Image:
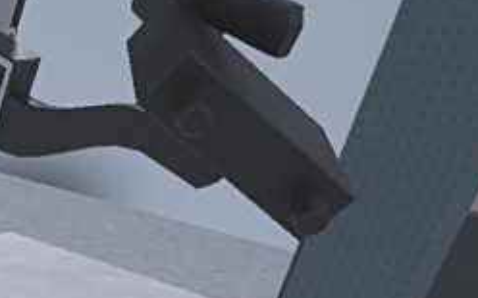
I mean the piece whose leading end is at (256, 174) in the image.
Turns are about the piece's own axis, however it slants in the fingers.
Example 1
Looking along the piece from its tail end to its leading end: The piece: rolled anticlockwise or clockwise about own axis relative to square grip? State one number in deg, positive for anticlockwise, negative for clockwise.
25
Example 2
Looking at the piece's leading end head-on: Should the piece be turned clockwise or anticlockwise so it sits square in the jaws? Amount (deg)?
Anticlockwise, 25°
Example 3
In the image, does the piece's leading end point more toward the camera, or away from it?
Toward
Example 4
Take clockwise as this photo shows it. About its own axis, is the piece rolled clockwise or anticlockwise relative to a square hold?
Clockwise
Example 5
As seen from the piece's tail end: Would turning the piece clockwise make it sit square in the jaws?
Yes
